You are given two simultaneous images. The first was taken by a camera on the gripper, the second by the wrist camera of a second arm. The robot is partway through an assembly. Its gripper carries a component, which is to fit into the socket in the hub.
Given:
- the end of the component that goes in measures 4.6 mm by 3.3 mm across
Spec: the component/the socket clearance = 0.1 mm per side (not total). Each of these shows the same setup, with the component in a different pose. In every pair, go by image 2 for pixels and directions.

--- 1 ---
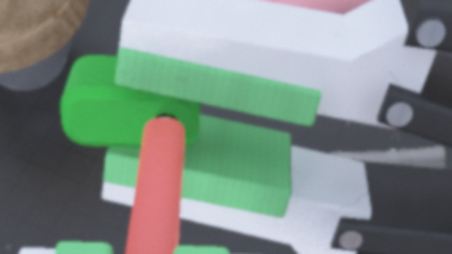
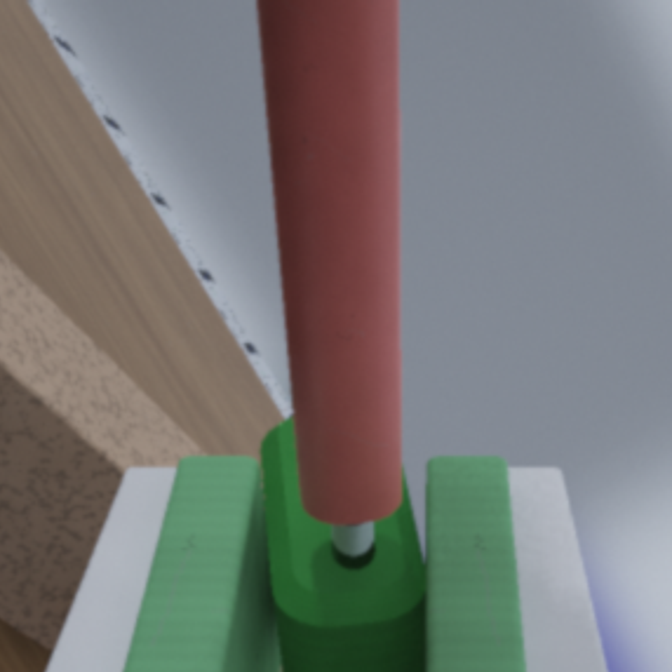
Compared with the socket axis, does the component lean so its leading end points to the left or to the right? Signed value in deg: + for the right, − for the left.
0
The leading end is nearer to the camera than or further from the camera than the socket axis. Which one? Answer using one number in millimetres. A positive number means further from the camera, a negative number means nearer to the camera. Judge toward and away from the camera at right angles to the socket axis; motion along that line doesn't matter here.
0

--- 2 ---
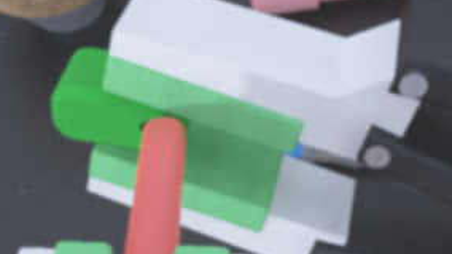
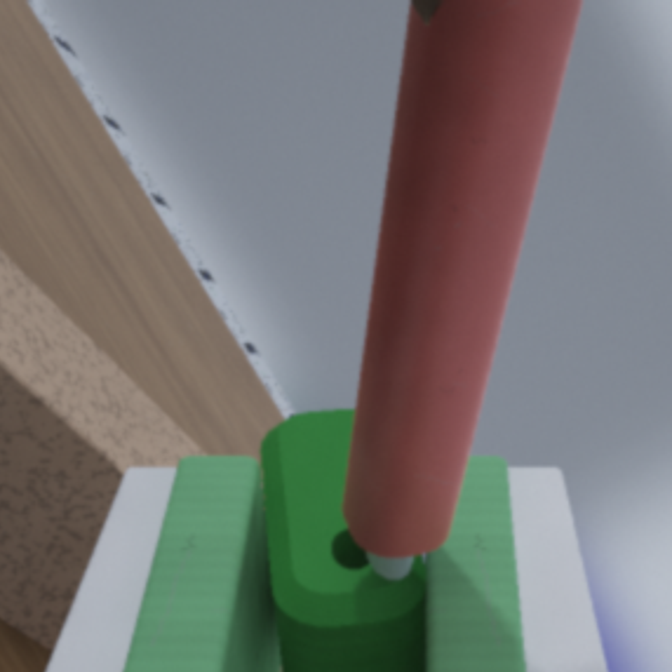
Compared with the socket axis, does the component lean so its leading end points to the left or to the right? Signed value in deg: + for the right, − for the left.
-7
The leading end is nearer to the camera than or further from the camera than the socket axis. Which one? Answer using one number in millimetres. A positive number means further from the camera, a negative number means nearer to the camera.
-3

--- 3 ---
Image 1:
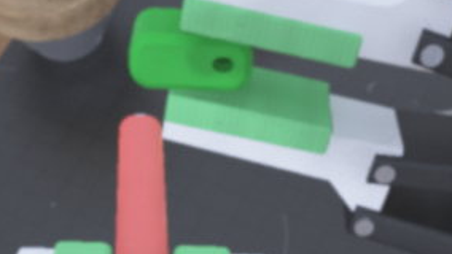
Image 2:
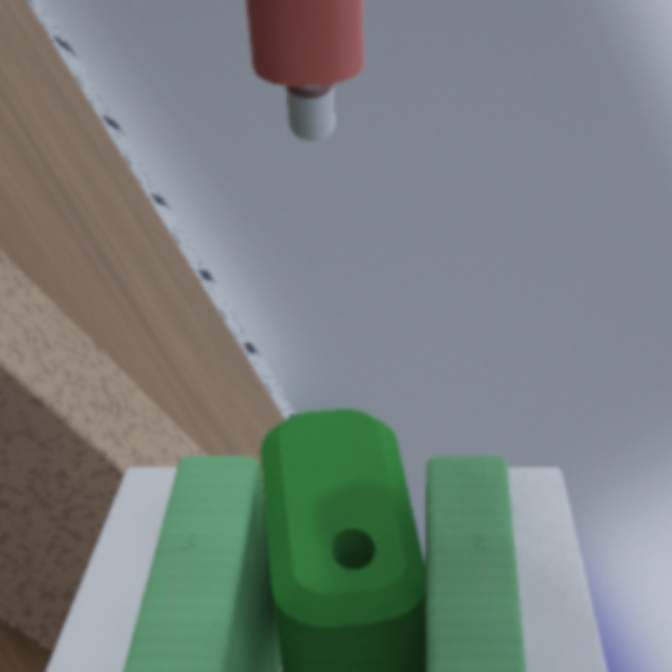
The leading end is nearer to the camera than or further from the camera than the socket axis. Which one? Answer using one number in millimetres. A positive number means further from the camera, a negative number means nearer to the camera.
16

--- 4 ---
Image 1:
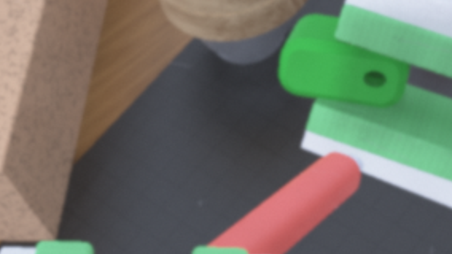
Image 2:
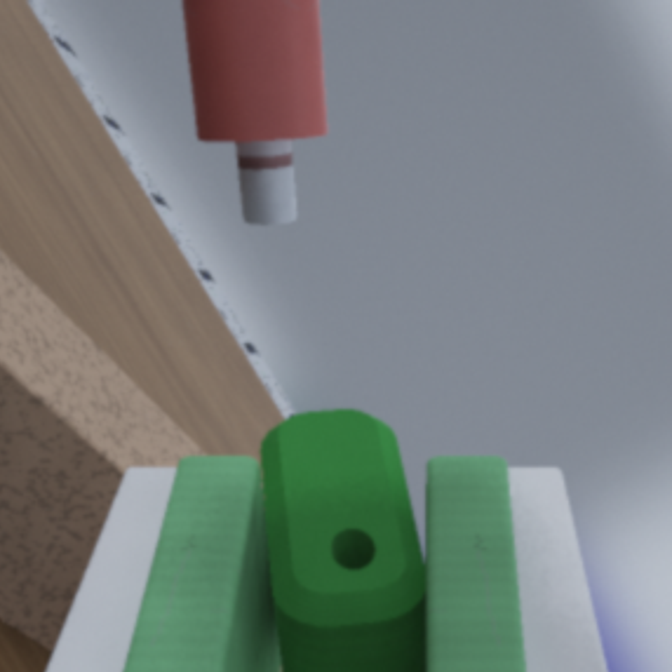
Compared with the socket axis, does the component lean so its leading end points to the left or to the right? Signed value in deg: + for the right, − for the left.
0
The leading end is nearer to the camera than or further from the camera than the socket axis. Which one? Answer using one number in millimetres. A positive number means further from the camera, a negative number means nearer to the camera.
0

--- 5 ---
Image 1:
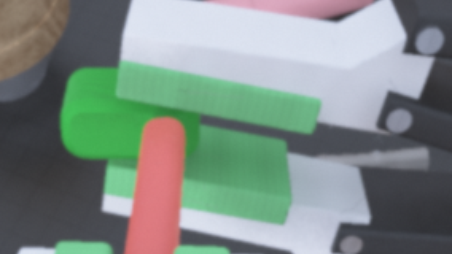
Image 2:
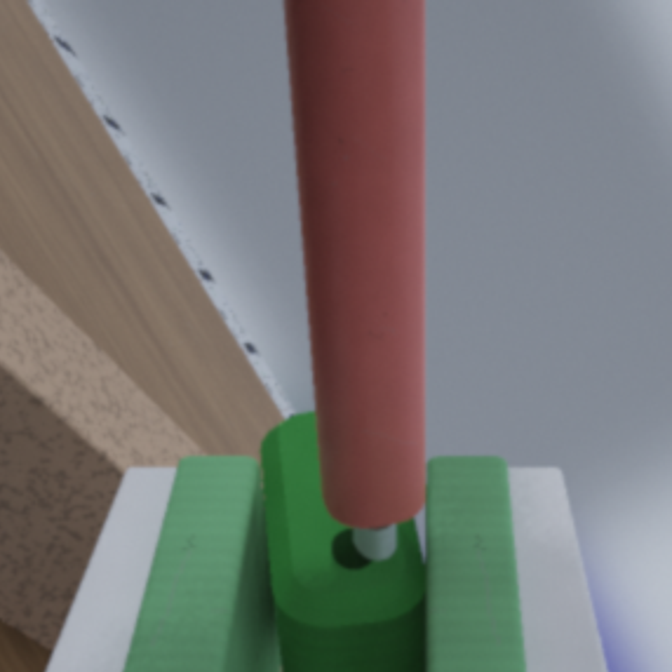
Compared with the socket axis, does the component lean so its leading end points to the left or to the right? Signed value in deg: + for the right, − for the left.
0
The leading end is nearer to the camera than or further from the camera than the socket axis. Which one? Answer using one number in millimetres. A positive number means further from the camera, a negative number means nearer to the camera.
0
